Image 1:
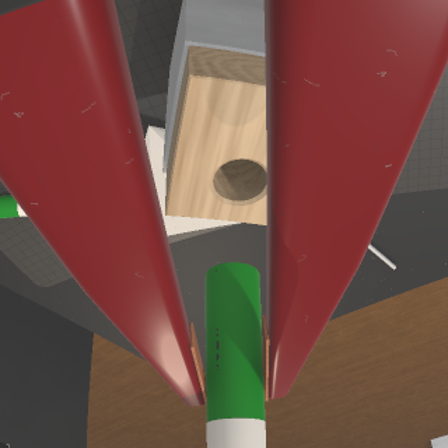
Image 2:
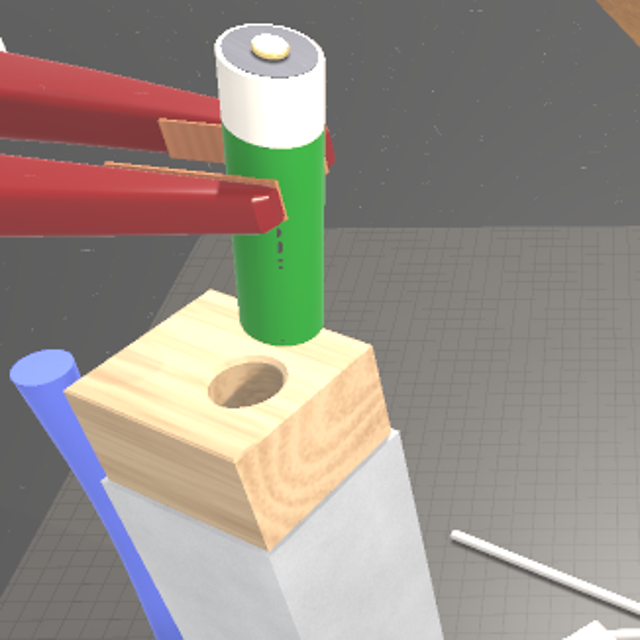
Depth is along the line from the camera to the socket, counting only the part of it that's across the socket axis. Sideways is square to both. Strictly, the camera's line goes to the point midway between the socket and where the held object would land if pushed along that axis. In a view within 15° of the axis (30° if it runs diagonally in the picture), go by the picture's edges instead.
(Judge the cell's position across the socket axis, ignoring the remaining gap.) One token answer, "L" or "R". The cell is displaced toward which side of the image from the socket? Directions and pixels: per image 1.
L
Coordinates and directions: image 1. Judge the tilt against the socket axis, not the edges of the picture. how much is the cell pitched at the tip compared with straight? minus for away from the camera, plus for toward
+14.5°
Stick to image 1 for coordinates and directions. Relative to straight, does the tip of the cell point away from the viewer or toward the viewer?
toward
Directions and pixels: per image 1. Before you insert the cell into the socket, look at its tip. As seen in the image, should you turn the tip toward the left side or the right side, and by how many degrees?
The left side, 4.6 degrees
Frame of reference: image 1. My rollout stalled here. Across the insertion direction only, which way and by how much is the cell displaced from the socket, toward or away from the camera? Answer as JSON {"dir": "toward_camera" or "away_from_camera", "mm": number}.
{"dir": "away_from_camera", "mm": 20}
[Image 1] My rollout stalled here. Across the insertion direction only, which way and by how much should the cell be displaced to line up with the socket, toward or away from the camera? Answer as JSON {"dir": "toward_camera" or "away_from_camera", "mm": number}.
{"dir": "toward_camera", "mm": 20}
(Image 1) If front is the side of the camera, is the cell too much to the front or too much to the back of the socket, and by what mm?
Too much to the back, 20 mm.
